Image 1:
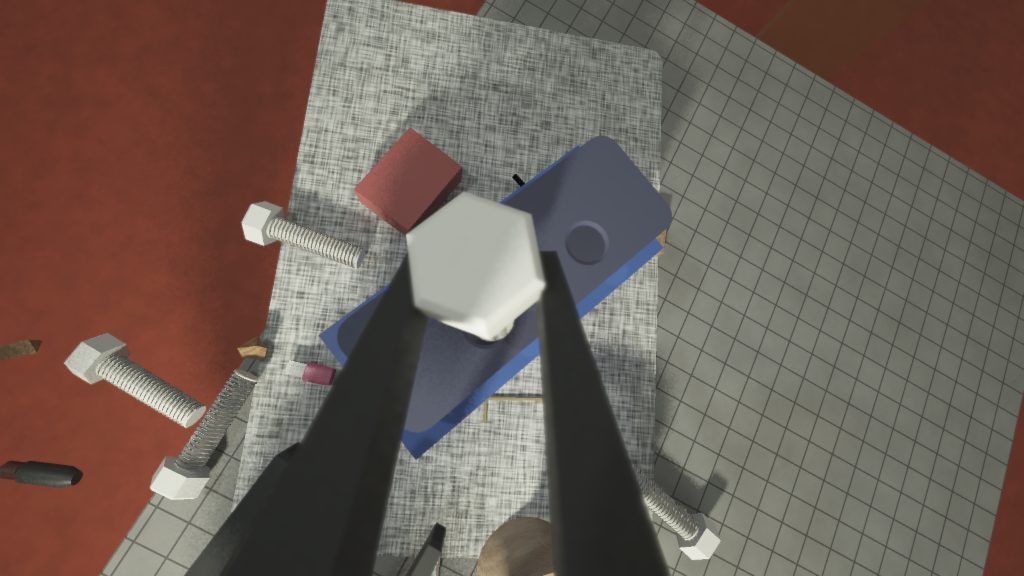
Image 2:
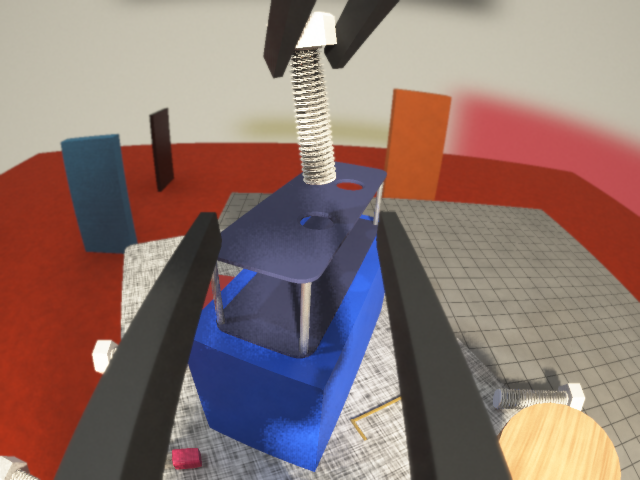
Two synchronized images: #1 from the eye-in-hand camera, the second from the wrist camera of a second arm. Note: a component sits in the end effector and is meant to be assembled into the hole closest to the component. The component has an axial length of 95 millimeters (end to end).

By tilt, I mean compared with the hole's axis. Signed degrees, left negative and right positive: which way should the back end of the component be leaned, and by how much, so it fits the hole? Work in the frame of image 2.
+9°

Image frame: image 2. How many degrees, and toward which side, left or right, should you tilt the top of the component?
9 degrees, right
